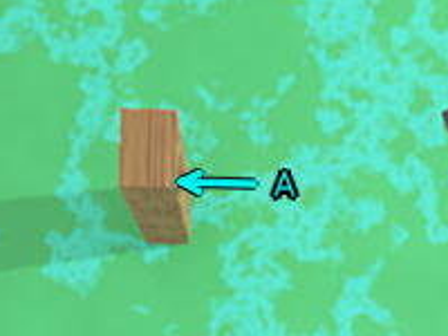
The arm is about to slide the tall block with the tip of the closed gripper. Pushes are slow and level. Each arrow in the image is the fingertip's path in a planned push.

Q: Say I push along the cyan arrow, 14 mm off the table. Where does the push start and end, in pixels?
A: From [253, 183] to [181, 181]

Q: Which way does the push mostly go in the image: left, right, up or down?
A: left

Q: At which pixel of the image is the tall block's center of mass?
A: [159, 185]

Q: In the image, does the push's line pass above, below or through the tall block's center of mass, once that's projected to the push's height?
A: Above it

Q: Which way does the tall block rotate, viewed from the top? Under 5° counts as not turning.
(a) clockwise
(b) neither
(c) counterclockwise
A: c
